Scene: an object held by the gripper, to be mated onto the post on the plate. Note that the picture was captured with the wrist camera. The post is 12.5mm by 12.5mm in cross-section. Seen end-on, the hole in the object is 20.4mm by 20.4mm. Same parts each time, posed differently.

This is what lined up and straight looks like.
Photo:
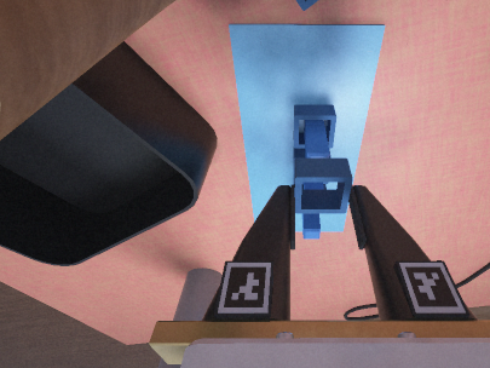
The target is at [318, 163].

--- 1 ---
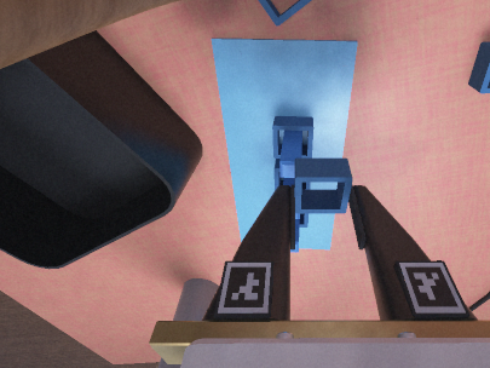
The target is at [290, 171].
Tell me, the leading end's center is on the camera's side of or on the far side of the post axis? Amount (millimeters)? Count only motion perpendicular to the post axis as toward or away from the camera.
5 mm to the camera's side
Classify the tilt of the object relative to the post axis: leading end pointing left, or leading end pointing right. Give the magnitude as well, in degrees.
3 degrees left
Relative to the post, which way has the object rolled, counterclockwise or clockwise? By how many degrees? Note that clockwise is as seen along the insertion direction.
0 degrees
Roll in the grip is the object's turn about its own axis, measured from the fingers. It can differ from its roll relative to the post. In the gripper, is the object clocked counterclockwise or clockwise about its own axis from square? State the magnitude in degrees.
0 degrees
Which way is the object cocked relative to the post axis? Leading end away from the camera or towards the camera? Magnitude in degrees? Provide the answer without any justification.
5 degrees towards
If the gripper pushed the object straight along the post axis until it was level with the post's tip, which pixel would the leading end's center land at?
[318, 165]
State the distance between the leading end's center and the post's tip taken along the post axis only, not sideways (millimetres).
9

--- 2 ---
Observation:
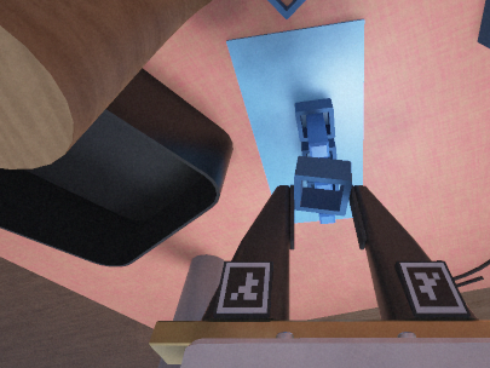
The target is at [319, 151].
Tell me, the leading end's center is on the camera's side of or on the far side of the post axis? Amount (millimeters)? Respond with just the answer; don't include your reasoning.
6 mm to the camera's side
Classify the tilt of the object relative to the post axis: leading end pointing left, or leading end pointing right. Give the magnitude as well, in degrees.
8 degrees right
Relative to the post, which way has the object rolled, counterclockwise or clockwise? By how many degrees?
9 degrees clockwise
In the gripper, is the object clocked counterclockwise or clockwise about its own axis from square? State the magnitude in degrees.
0 degrees
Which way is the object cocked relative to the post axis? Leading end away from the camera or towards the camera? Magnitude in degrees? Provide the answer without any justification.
0 degrees
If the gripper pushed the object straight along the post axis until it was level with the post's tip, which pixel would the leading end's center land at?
[318, 144]
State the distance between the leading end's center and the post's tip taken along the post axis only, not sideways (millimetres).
27

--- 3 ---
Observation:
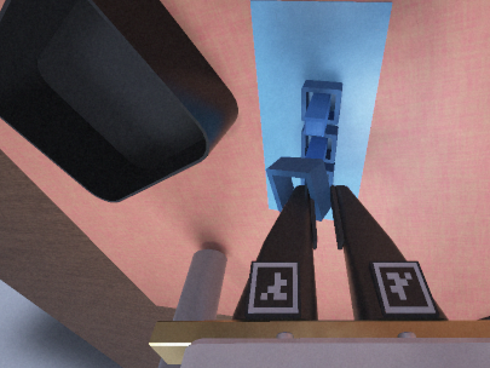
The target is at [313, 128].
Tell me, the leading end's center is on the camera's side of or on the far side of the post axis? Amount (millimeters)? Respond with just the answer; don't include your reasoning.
13 mm to the far side
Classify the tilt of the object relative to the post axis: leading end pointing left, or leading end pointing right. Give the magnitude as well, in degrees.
20 degrees right
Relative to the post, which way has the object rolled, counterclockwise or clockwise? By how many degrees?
18 degrees counterclockwise
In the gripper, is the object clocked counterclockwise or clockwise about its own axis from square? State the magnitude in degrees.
17 degrees counterclockwise
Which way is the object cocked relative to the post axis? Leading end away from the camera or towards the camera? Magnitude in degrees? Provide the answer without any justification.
1 degree away
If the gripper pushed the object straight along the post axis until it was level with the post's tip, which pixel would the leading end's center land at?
[315, 146]
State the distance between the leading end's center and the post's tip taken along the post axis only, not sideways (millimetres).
31

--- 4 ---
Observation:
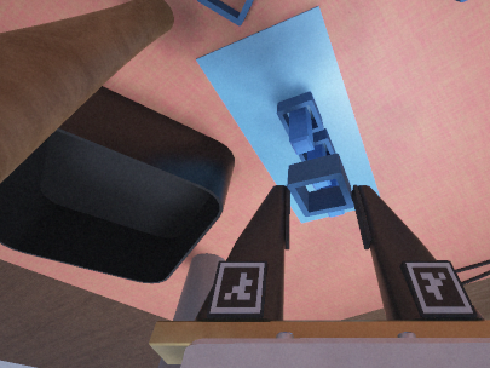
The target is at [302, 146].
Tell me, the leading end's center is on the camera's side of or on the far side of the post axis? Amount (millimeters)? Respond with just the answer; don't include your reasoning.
2 mm to the camera's side
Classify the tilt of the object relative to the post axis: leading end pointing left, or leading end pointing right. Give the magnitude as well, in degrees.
3 degrees right
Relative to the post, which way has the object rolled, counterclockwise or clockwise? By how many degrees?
1 degree clockwise
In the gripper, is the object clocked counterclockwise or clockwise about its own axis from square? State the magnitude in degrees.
21 degrees counterclockwise
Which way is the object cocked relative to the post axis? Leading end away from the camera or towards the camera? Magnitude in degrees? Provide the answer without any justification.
1 degree towards
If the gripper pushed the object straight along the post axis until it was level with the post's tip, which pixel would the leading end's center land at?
[316, 143]
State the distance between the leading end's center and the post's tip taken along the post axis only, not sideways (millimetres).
28

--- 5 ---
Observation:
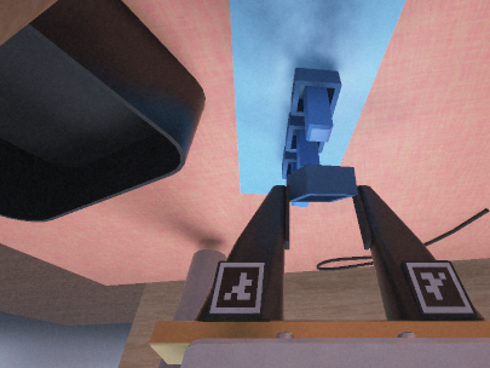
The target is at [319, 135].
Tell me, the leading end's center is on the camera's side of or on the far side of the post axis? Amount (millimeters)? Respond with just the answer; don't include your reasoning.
12 mm to the far side
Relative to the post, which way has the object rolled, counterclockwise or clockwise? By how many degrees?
15 degrees clockwise
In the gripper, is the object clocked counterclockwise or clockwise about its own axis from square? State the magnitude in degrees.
21 degrees clockwise
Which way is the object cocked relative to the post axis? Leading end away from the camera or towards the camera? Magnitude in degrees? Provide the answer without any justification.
22 degrees towards
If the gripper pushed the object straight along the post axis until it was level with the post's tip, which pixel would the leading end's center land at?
[316, 150]
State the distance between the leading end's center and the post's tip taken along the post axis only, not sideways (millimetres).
14

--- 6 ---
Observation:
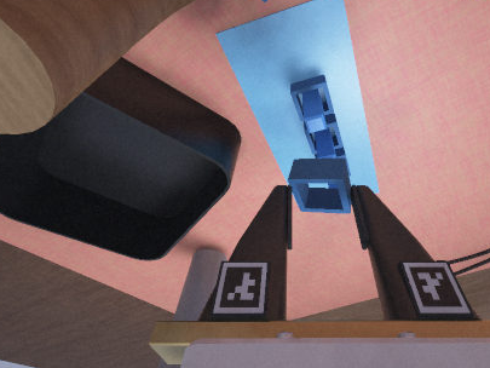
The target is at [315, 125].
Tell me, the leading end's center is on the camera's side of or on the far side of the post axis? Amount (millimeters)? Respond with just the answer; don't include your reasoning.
5 mm to the far side
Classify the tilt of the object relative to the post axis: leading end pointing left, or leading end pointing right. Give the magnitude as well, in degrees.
14 degrees right
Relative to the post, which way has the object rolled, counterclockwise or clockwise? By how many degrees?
3 degrees clockwise
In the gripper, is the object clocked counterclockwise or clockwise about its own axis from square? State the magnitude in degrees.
16 degrees counterclockwise
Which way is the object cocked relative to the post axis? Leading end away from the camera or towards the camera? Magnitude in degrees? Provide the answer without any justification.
3 degrees towards
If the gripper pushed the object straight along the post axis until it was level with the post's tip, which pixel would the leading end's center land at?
[317, 130]
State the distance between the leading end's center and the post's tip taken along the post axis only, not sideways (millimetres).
41

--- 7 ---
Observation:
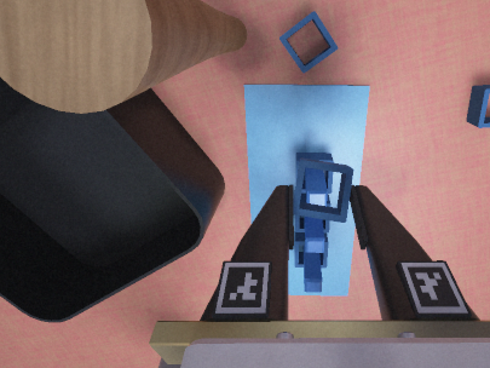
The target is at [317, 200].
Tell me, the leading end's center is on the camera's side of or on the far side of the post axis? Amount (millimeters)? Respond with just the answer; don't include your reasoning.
19 mm to the camera's side
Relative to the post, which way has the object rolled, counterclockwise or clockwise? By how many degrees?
8 degrees clockwise
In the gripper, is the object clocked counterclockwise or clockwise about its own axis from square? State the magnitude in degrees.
9 degrees clockwise
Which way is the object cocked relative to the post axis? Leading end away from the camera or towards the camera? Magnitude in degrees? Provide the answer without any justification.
21 degrees away
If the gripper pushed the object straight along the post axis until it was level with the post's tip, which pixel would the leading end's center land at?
[318, 172]
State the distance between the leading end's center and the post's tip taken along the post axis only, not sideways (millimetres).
15
